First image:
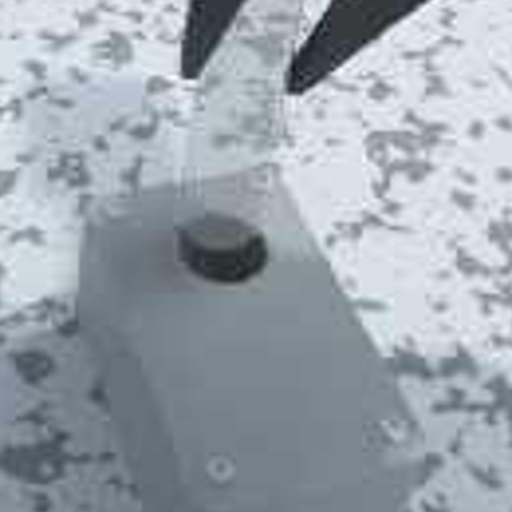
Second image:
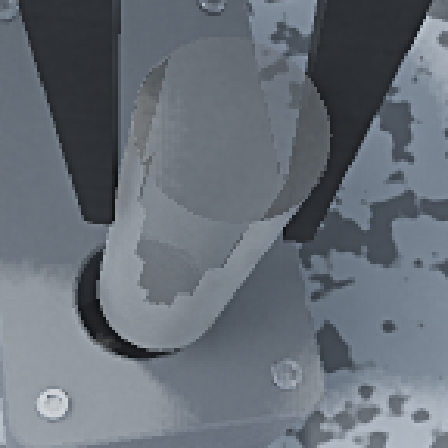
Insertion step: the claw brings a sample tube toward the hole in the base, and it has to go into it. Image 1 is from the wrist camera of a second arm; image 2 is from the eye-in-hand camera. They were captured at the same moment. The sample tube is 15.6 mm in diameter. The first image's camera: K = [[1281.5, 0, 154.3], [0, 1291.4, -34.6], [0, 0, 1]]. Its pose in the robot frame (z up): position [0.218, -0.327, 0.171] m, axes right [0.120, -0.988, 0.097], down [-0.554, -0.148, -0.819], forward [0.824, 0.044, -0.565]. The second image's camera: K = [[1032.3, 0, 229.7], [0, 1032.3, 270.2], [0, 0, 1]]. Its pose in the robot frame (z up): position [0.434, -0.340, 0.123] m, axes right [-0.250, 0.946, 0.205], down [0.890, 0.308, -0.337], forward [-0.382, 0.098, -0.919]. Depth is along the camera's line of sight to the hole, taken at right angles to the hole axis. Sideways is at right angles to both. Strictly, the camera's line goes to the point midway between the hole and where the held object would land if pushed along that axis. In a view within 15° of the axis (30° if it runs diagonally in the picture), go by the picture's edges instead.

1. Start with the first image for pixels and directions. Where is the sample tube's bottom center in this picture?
(216, 223)
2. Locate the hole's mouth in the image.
(223, 246)
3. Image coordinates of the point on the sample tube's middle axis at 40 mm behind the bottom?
(249, 41)
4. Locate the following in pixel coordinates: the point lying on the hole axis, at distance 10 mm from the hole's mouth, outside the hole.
(230, 208)
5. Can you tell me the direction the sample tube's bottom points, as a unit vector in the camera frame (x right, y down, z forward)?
[-0.12, 0.86, 0.49]
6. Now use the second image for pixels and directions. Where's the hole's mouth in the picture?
(140, 296)
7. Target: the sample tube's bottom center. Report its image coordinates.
(159, 291)
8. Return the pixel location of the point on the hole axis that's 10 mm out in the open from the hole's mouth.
(151, 270)
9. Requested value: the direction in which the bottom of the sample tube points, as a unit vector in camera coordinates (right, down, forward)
[-0.17, 0.26, 0.95]
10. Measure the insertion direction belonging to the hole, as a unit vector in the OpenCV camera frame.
[-0.21, 0.34, 0.92]
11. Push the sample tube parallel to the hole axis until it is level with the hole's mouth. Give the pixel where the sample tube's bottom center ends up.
(153, 304)
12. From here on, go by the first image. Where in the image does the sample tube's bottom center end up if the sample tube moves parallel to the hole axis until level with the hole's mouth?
(213, 243)
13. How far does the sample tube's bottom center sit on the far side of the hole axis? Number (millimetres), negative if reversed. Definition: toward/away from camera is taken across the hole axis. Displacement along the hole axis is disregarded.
+0.4
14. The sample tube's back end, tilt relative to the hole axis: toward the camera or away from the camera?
away
